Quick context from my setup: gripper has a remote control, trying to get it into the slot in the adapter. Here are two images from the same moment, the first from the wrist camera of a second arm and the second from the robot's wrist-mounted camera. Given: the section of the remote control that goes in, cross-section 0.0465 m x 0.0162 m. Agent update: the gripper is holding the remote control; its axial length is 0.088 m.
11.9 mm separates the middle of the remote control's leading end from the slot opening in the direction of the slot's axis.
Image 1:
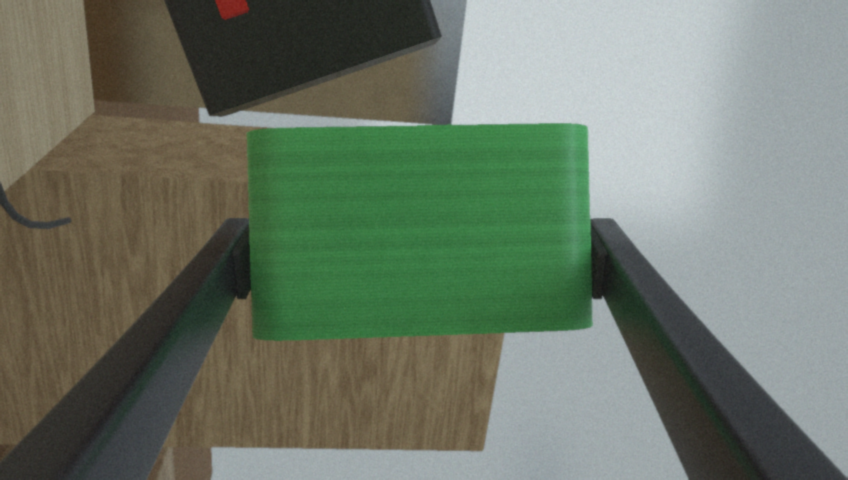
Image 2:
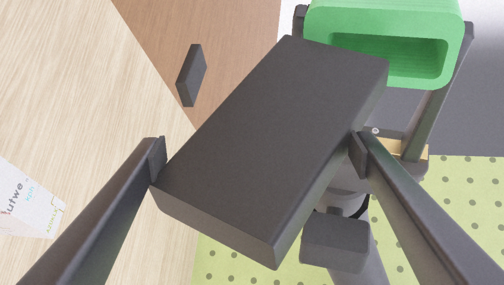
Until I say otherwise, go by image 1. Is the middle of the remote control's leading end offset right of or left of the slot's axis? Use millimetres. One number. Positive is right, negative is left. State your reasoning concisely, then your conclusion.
Tip at x=327, y=78, slot at x=431, y=136
Gap along the axis ≈ 11.9 mm
Pushed straight in, it lands at x=329, y=139
Its miss has a component of 102.4 px left
Scale that way ≈ 5.1 px/mm
Offset = 102.4 / 5.1 = 20.1 mm
Final answer: -20.1
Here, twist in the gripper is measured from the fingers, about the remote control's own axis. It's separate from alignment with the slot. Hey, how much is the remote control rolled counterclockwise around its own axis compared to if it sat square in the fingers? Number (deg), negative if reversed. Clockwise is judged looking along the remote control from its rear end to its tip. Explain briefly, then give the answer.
Across its tip, its midline runs from x=215, y=116 to x=439, y=40
Square in the fingers, that would run from x=217, y=116 to x=439, y=39
So it's rolled about 5° counterclockwise
Final answer: 5
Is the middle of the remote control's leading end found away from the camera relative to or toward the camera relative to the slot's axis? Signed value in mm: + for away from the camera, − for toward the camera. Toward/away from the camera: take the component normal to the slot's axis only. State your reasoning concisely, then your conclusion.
Image 1: tip at x=327, y=78, slot at x=431, y=136
Image 2: tip at x=332, y=62, slot at x=383, y=55
Let g be the gap along the axis, d the offset away from image 1's camera, and s the offset to the right in image 1
s ≈ -20.1 mm
In image 1 it looks 11.8 mm out along the axis: 0.99 g - 0.13 d - 0.01 s = 11.8
In image 2 it looks 2.4 mm out along the axis: 0.46 g - 0.88 d + 0.09 s = 2.4
Solving: g = 11.9 mm, d = 1.4 mm
Final answer: 1.4
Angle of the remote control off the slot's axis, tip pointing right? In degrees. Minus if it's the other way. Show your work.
Tip at x=327, y=78
10 mm back along its center line: x=310, y=28
If it were straight, that would be at x=326, y=27
The difference has a component of 15.7 px left
At about 5.15 px/mm, that's 15.7 / 5.15 = 3.0 mm
Its rear end leans asin(3.0 / 10) = 17° that way, so its tip points right
Final answer: 17
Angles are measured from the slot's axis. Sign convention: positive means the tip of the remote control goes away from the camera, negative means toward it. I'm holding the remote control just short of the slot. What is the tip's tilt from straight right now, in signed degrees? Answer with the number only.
9
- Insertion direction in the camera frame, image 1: [0.03, 1.00, 0.01]
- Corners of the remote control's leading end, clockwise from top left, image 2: x=282, y=32, x=390, y=59, x=385, y=92, x=284, y=63
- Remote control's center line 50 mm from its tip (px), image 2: x=272, y=142
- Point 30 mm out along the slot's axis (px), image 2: x=381, y=93
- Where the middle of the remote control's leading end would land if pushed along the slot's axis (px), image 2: x=336, y=48
